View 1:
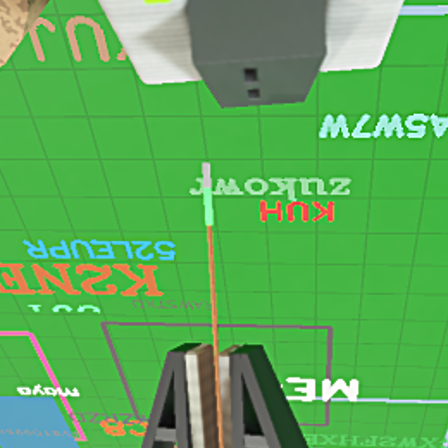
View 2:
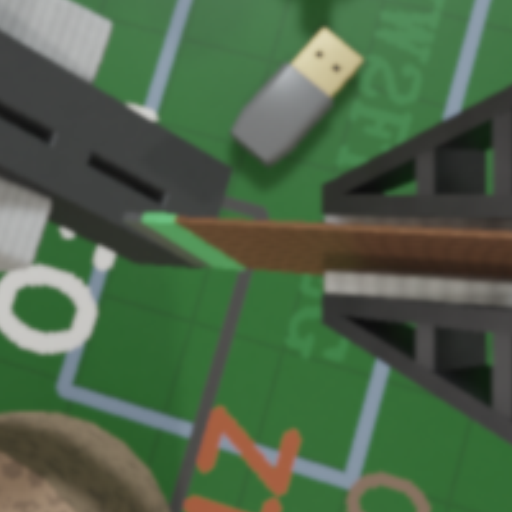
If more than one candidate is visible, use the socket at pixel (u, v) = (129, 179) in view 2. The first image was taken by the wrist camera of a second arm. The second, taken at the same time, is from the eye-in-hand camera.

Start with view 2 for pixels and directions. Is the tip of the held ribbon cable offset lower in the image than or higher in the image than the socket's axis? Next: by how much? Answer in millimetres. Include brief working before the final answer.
Leading end at (160,239), socket at (129,179)
Gap along the axis ≈ 11.2 mm
Pushed straight in, it lands at (108,237)
Its miss has a component of 57.6 px toward the bottom of the picture
Scale that way ≈ 7.12 px/mm
Offset = 57.6 / 7.12 = 8.1 mm
Final answer: 8.1 mm lower

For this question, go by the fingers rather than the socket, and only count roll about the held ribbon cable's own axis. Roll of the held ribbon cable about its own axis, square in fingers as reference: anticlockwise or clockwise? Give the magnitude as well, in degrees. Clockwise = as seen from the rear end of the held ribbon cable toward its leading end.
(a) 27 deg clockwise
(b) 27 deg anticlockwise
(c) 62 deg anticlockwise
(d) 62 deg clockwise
a

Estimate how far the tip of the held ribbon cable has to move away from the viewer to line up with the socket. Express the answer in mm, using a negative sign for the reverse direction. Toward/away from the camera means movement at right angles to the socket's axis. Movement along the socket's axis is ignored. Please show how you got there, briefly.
View 2: leading end at (160,239), socket at (129,179)
View 1: leading end at (206,164), socket at (253,94)
Let g be the gap along the axis, d the offset away from view 2's camera, and s the offset downward in view 2
s ≈ 8.1 mm
In view 2 it looks 4.1 mm out along the axis: 0.63 g + 0.78 d - 0.03 s = 4.1
In view 1 it looks 11.1 mm out along the axis: 0.99 g + 0.11 d + 0.04 s = 11.1
Solving: g = 11.3 mm, d = -3.5 mm
Final answer: 3.5

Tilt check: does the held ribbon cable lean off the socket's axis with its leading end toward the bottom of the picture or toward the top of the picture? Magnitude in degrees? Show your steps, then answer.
Leading end at (160,239)
50 mm back along its center line: (491,262)
If it were straight, that would be at (495,256)
The difference has a component of 6.4 px toward the bottom of the picture
At about 10.31 px/mm, that's 6.4 / 10.31 = 0.6 mm
Its rear end leans asin(0.6 / 50) = 1° that way, so its leading end points toward the top of the picture
Final answer: 1 deg up

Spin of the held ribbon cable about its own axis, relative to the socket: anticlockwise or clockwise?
Clockwise
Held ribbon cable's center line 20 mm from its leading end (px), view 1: (212,281)
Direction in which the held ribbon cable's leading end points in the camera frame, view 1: [-0.05, -1.00, -0.03]
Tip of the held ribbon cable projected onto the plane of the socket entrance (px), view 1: (201,98)
